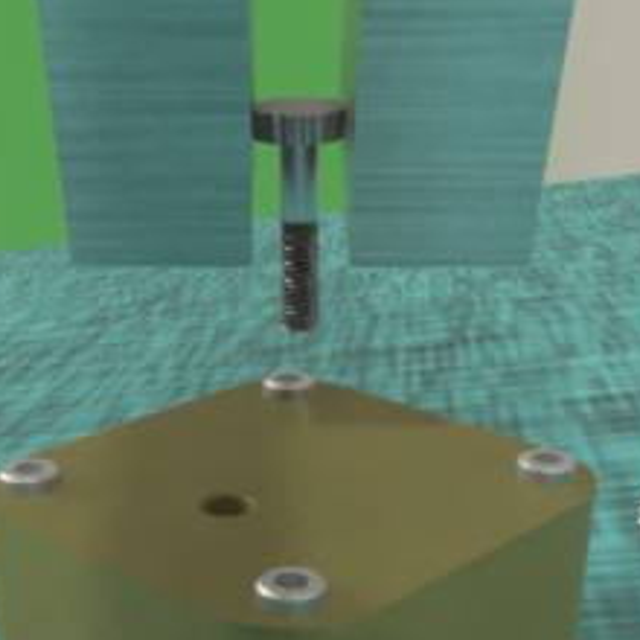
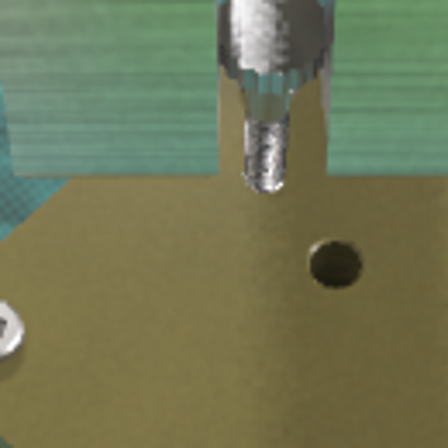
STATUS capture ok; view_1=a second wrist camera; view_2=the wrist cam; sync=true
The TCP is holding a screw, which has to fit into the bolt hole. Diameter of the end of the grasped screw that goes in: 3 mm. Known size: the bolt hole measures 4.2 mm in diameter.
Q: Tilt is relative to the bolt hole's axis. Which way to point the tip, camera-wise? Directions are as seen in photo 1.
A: Toward the camera.

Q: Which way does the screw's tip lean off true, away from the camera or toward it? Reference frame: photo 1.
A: Away

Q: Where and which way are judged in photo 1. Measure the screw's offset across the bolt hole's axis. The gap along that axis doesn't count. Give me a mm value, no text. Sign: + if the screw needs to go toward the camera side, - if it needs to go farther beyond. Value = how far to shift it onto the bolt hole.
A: 0.8

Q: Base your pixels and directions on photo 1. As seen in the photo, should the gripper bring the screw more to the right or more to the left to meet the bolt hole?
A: It should bring it more to the left.

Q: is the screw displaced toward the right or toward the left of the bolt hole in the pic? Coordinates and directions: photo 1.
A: toward the right
